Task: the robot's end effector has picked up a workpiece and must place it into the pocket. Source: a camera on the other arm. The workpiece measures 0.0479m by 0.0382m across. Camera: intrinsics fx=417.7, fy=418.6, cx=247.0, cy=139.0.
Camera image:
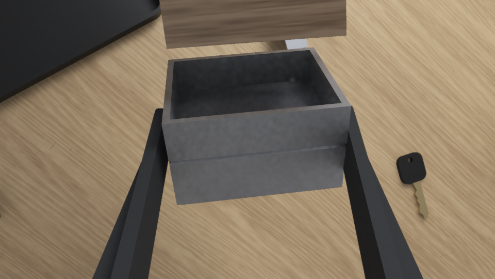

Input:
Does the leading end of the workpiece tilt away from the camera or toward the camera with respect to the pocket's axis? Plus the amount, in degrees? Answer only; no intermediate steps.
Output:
toward, 16°
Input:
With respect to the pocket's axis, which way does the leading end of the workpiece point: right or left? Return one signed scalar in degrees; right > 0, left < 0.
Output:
3
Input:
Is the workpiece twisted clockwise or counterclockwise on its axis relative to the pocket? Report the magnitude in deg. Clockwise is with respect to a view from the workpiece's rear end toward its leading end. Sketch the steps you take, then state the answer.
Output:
Across its leading end, its midline runs from (187, 40) to (343, 28)
Matched to the pocket, that would run from (184, 43) to (339, 27)
So it's rolled about 15° clockwise
So: clockwise, 15°
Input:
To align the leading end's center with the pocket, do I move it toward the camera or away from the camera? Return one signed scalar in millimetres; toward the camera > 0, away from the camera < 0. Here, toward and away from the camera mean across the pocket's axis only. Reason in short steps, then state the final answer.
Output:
Leading end at (262, 34), pocket at (248, 80)
Gap along the axis ≈ 13.8 mm
Pushed straight in, it lands at (263, 76)
Its miss has a component of 3.5 px away from the camera
Scale that way ≈ 1.4 px/mm
Offset = 3.5 / 1.4 = 2.5 mm
So: 2.5
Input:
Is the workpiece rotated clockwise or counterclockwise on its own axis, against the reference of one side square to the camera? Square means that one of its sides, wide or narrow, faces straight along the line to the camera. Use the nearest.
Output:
clockwise
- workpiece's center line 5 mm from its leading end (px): (261, 17)
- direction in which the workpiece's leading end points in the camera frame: [0.09, 0.94, 0.32]
